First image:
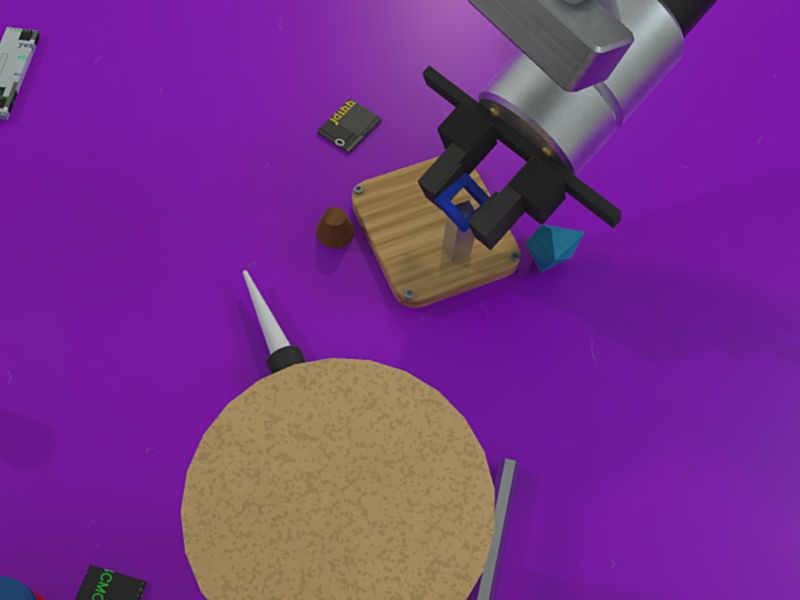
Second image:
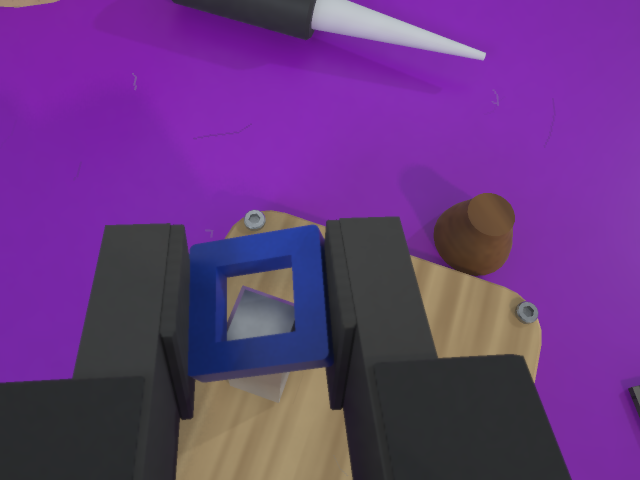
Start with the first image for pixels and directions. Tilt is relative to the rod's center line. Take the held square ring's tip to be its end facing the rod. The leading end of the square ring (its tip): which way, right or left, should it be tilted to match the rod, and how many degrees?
Right, 12.5°
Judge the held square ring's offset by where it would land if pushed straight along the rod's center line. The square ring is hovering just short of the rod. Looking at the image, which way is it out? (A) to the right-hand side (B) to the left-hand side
B
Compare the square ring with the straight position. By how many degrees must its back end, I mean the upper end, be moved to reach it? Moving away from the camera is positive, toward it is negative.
+11.9°
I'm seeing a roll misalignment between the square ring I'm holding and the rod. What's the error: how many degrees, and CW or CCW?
22.7° CCW
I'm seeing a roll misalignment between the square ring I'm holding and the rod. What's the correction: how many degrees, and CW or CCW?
22.7° CW
